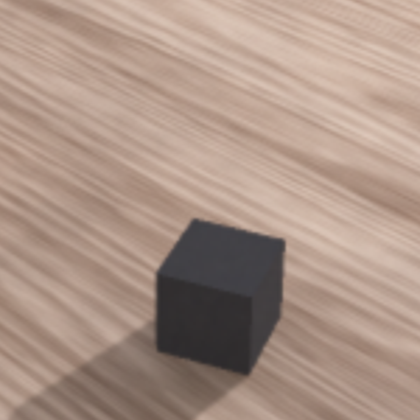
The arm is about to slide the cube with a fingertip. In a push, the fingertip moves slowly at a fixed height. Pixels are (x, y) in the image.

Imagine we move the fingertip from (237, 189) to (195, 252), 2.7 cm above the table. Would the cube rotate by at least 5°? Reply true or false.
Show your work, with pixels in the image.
In the image, it goes mostly down.
The center of mass is at (220, 295). Projected to the push's height, it's at (221, 269).
The push's line passes left of the center of mass.
Pushing down, left of the center of mass, turns it counterclockwise.
Answer: true
